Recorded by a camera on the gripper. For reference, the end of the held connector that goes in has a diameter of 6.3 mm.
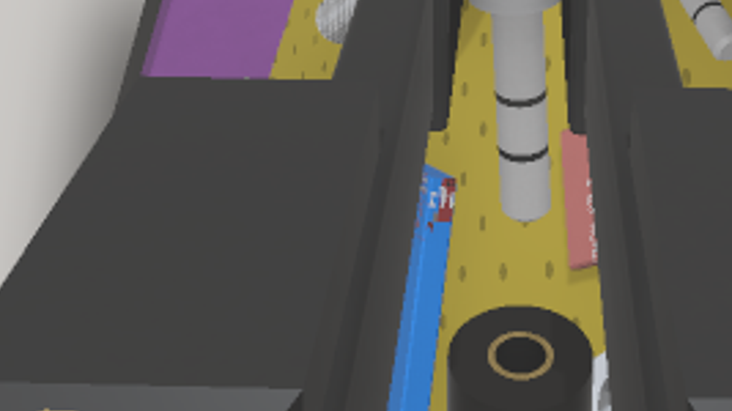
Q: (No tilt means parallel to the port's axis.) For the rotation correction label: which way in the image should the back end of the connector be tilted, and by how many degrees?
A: Right, 3.5°
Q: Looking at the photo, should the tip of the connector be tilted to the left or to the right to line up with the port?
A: To the left.
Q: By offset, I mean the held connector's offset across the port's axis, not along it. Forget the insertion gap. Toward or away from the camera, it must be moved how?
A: Toward the camera
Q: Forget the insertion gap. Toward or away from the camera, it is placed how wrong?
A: Too far away from the camera
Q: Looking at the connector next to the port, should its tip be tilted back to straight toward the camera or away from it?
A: Its tip should be tilted back away from the camera.
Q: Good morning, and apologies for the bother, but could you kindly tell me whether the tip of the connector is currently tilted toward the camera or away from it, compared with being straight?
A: Toward
